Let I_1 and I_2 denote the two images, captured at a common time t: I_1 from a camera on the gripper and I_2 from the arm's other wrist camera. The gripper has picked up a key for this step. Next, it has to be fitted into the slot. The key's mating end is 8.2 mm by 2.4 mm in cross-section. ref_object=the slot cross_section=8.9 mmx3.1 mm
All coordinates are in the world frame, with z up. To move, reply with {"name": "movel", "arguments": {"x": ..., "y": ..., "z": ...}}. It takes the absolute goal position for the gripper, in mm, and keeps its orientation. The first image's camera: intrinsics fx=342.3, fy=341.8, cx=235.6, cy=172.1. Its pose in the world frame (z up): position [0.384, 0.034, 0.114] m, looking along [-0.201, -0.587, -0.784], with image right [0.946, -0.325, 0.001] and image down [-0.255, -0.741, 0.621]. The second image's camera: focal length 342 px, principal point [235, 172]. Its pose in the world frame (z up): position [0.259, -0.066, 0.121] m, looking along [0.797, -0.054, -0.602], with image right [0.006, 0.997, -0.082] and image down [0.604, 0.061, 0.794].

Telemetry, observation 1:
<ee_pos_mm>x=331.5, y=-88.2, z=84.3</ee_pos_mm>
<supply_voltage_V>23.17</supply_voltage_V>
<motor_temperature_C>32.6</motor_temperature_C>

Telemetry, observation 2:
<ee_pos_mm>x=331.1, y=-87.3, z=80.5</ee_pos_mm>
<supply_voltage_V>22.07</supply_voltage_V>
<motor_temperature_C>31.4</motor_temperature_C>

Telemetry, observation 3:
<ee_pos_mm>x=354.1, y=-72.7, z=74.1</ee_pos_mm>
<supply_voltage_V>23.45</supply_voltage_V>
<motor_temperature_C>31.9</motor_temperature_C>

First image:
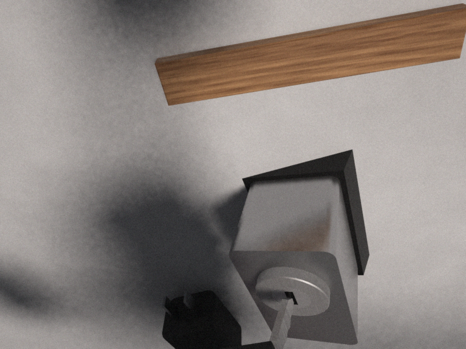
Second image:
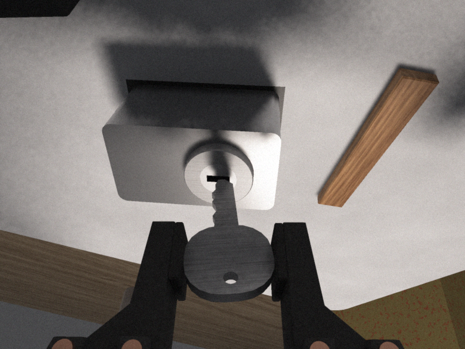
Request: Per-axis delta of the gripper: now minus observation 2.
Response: x=23.0, y=14.6, z=-6.4
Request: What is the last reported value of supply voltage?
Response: 23.45 V
